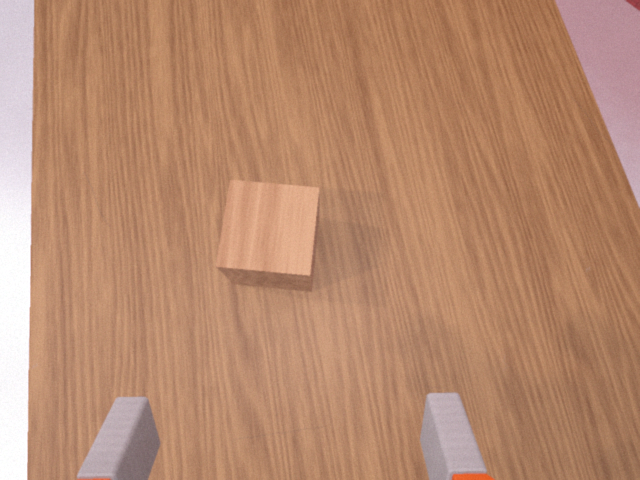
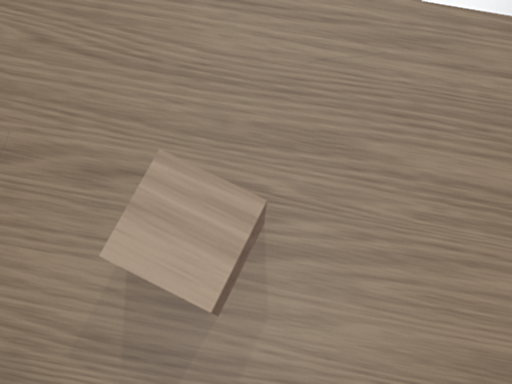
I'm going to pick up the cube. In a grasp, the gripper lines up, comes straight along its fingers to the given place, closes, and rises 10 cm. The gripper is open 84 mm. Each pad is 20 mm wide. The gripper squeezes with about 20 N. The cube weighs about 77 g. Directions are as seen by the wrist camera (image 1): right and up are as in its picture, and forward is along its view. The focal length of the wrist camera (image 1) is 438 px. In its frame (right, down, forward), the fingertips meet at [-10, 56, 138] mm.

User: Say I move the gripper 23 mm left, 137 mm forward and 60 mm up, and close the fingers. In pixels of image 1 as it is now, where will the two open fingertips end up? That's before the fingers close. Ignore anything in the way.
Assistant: [200, 235] and [334, 233]

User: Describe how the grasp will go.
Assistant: It's held firmly, and lifts cleanly.
